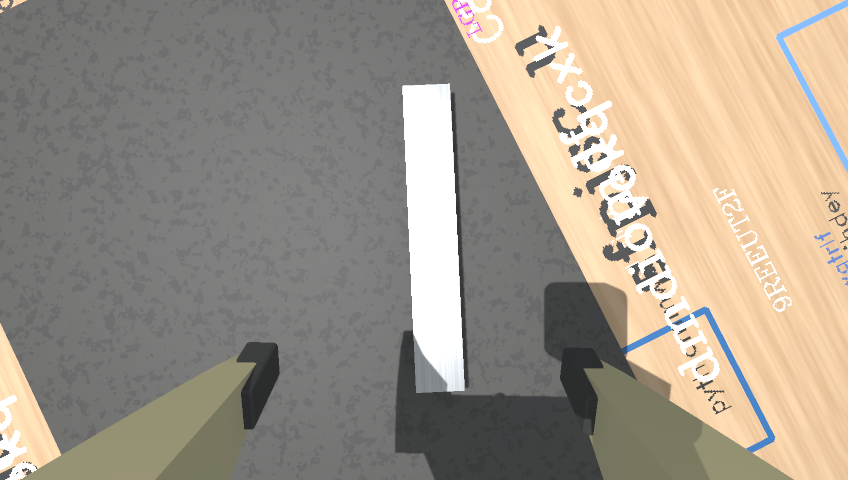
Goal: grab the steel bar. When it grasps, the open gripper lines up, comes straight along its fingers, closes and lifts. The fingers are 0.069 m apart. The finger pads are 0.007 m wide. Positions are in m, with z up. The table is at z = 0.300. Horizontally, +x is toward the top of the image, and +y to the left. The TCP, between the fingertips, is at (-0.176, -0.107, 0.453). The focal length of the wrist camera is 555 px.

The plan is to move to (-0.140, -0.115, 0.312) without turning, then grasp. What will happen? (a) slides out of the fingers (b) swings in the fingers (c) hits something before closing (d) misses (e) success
e
